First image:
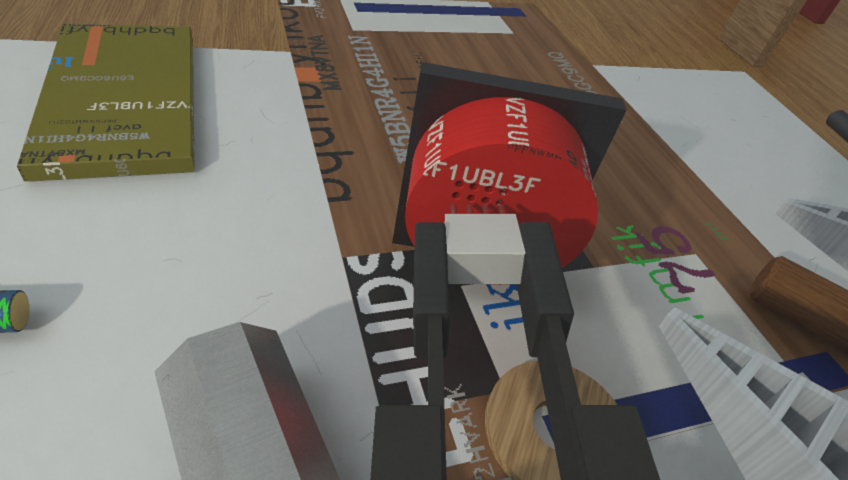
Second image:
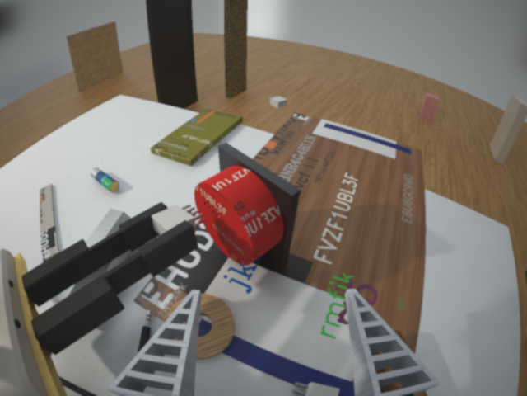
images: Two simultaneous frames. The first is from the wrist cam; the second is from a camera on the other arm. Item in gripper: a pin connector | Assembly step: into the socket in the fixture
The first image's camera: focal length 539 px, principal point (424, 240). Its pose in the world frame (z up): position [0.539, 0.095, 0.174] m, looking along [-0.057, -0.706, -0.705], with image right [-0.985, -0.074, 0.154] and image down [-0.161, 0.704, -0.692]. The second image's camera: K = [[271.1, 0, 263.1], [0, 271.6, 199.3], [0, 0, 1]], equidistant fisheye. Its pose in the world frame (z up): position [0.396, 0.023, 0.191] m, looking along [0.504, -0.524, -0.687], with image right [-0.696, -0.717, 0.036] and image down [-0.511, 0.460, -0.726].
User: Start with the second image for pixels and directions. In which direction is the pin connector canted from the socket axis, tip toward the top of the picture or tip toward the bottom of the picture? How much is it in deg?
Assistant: down, 5°

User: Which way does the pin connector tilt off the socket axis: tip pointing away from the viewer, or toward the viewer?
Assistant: away

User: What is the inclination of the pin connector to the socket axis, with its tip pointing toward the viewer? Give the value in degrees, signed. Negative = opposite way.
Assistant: -9

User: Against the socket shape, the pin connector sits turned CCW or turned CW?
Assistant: CCW

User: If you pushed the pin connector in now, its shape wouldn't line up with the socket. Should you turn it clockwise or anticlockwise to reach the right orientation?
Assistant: Turn it clockwise.

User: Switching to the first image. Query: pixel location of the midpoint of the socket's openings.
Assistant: (480, 194)

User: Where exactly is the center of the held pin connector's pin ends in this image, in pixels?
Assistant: (476, 213)

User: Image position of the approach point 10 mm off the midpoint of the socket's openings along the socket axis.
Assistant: (480, 213)

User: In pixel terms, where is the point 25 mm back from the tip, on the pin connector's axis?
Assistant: (483, 260)

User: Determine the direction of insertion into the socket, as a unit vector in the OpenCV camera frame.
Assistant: [0.07, -0.70, 0.71]

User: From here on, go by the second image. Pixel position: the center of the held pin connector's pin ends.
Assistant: (196, 212)

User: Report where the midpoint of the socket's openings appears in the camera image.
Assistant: (211, 207)

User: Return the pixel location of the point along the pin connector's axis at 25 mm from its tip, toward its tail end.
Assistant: (165, 227)

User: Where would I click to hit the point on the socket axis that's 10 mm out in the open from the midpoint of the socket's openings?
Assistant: (199, 214)

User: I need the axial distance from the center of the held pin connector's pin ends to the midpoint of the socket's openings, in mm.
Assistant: 11.2 mm

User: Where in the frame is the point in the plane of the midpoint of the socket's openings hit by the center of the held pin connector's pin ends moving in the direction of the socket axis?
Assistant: (210, 204)

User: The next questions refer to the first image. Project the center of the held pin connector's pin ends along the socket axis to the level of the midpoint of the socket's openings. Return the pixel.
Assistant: (476, 191)

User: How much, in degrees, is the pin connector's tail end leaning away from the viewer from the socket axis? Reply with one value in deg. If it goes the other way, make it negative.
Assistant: -9

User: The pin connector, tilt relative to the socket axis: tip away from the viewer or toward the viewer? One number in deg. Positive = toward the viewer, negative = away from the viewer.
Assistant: -9
